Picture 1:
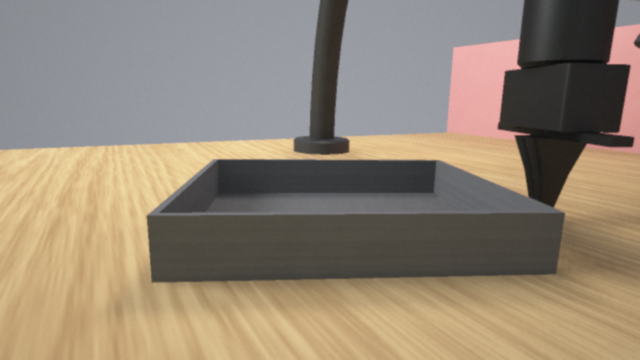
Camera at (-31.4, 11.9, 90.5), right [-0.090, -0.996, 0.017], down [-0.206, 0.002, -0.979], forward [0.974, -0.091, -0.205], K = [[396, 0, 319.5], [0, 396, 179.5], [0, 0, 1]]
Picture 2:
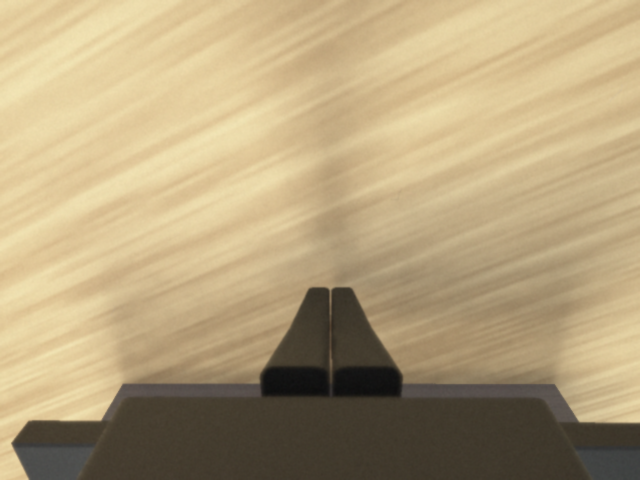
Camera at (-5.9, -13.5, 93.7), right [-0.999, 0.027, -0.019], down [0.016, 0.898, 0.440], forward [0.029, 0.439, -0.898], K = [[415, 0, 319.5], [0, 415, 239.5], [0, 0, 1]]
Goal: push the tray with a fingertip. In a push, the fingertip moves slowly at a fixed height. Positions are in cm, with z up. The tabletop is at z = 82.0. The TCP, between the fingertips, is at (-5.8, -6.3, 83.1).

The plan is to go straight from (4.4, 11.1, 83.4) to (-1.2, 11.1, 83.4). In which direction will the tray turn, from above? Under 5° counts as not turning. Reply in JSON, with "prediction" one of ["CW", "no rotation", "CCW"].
{"prediction": "CCW"}
